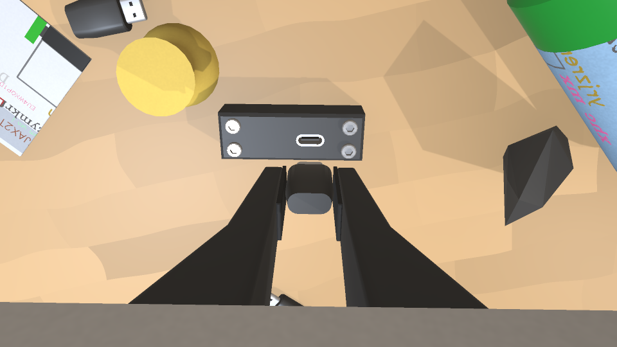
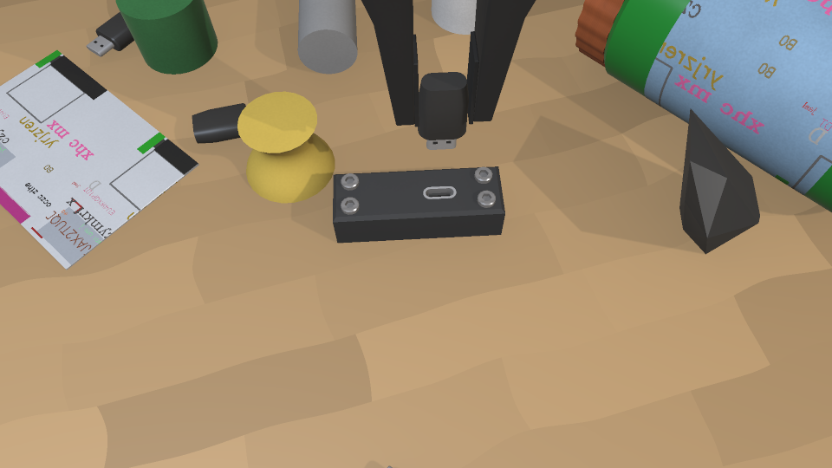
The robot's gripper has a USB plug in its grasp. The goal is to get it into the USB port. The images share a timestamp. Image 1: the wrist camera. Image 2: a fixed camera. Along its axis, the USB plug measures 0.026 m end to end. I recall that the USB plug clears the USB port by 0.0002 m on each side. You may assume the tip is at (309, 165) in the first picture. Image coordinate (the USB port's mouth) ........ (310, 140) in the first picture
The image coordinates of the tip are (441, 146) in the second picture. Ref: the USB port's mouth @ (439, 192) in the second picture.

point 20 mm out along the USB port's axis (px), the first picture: (309, 160)
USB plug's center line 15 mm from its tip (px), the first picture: (309, 185)
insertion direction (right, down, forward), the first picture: [0.01, -0.40, 0.92]
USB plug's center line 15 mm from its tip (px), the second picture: (442, 110)
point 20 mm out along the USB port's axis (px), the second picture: (441, 153)
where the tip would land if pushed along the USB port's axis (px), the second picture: (439, 193)
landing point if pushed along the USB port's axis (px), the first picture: (310, 140)

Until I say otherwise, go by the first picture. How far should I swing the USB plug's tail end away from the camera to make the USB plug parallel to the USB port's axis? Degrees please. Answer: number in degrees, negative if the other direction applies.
0

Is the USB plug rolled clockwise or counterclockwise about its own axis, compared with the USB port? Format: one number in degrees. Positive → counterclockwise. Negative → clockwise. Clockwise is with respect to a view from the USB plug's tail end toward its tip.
0

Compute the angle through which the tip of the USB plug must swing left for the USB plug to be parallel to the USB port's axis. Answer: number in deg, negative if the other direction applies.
0
